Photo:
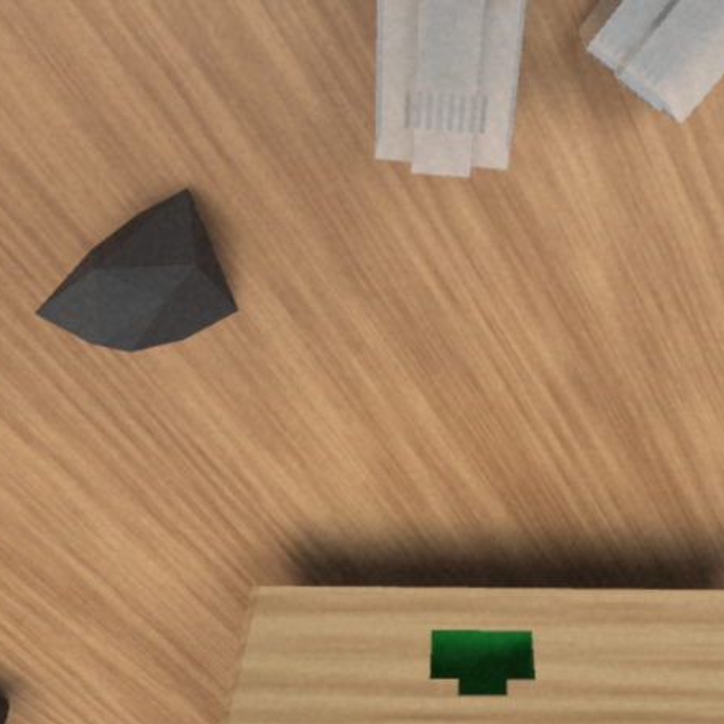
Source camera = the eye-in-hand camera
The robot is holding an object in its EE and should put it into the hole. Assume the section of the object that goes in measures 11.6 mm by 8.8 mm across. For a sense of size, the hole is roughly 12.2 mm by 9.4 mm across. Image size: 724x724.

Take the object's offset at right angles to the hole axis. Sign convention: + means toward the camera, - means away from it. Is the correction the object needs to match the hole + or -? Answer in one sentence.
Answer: The correction is +.
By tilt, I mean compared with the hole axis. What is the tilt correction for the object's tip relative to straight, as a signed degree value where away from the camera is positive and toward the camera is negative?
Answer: -3.0°
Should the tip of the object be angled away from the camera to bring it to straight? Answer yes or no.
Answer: no
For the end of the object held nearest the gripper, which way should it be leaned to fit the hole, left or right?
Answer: left
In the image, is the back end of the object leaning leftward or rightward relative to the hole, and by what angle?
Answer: Rightward, 3.1°
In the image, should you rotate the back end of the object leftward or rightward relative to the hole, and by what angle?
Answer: Leftward, 3.1°
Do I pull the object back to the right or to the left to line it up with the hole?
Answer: right
